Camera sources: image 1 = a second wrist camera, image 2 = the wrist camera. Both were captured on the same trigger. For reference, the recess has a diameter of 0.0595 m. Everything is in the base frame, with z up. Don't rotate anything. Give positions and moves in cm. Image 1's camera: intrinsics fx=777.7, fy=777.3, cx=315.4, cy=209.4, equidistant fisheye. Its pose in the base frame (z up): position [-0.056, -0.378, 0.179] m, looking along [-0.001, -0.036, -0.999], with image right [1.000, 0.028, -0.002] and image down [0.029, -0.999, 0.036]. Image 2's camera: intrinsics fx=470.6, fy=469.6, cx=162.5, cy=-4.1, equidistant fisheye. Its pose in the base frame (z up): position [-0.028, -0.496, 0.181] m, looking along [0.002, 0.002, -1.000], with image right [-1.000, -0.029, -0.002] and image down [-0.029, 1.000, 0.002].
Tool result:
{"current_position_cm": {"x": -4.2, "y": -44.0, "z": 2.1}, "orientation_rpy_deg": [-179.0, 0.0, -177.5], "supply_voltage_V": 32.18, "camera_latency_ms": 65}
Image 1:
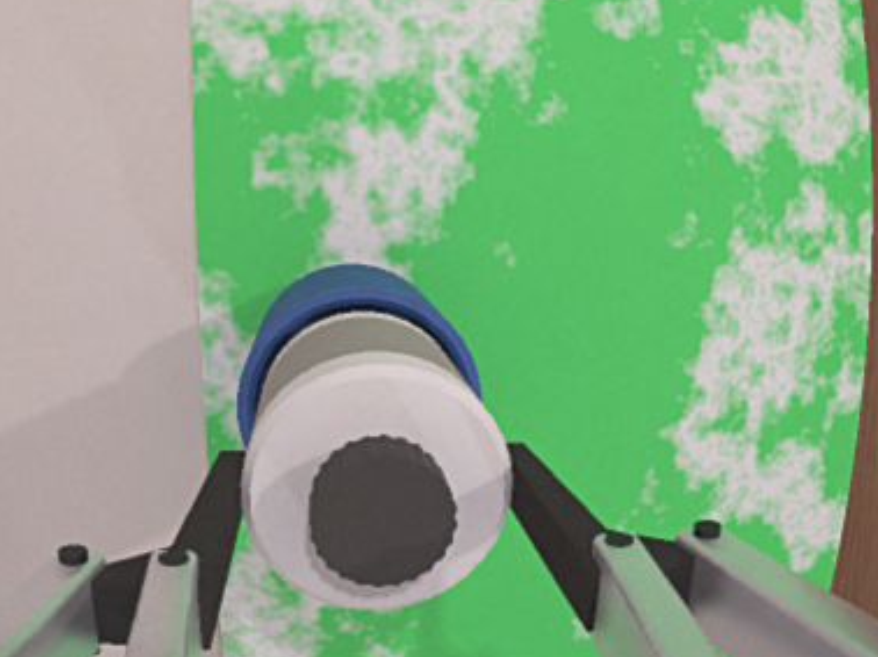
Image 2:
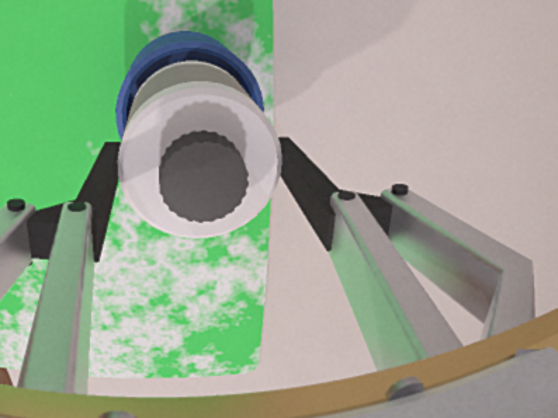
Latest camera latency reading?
65 ms

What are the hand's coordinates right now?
{"x": -4.2, "y": -44.0, "z": 2.1}

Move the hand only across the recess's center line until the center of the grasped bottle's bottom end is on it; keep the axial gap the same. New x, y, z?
{"x": -4.2, "y": -44.1, "z": 2.1}
